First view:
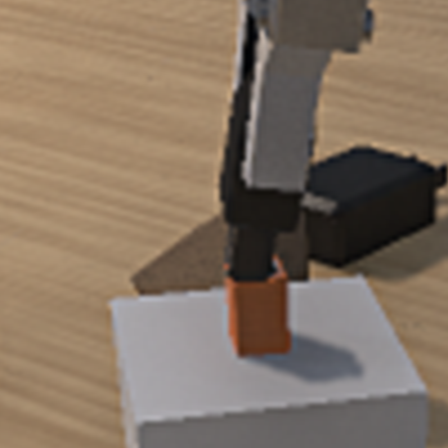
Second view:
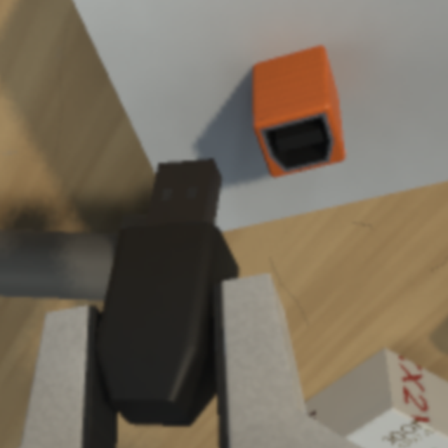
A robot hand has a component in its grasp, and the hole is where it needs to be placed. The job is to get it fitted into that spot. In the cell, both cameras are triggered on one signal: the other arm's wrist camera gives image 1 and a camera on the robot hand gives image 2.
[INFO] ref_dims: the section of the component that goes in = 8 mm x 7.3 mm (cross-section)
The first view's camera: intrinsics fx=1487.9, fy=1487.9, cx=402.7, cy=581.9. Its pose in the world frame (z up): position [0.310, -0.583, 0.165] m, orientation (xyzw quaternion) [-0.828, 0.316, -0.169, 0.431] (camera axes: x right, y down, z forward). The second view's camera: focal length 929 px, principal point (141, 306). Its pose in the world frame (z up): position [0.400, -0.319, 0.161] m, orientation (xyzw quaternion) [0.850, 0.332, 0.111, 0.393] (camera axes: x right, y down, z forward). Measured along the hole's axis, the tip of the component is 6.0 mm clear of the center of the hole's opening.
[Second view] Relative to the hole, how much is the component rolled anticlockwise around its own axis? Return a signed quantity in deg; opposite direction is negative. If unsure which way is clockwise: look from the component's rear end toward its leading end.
-3
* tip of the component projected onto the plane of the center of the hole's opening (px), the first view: (247, 302)

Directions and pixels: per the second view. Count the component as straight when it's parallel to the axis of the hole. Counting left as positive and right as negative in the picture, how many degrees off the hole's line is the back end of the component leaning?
7°
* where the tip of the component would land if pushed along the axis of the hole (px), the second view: (195, 148)
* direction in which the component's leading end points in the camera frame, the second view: [0.17, -0.87, 0.46]
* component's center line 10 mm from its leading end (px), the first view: (255, 220)
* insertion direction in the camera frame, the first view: [-0.01, 0.82, 0.57]
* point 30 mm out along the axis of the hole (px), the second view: (310, 301)
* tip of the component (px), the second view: (193, 175)
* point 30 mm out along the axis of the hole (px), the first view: (247, 107)

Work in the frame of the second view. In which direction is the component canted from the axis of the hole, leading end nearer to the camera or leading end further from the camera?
nearer

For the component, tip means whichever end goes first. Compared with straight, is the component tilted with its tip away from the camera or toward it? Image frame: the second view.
It's tilted with its tip toward the camera.
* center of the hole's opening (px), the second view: (299, 144)
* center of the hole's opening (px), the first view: (256, 269)
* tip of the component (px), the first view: (245, 270)

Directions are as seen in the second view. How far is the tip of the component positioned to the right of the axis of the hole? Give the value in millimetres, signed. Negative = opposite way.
-14.8
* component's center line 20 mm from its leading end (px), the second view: (171, 300)
